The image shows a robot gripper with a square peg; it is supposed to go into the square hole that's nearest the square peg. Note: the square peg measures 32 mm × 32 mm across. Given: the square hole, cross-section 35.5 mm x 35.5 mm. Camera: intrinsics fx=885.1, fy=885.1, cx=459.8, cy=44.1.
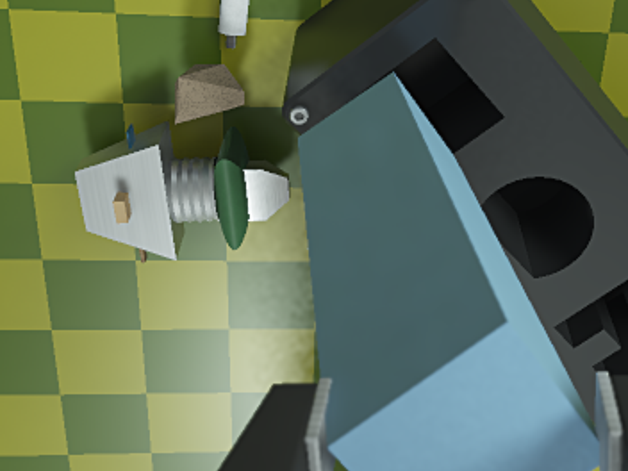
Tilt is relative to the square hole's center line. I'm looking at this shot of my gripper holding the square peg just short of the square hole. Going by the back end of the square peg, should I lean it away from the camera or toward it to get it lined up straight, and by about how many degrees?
Away from the camera, 8.2°
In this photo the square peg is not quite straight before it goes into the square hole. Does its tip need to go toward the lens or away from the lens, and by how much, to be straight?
Toward the lens, 8.2°
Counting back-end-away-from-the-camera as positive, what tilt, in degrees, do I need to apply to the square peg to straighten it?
8.2 degrees
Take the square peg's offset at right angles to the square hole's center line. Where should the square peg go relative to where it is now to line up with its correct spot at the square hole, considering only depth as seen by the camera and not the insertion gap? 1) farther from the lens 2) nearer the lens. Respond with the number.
1
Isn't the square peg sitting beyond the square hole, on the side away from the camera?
No
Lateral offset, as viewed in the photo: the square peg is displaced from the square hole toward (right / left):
Left
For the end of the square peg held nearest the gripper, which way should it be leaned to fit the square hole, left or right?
left
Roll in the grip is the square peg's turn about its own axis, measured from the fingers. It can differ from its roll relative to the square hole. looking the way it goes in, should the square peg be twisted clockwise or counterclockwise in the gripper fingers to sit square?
clockwise
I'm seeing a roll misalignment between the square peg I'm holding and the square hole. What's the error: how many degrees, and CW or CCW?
5.9° CW
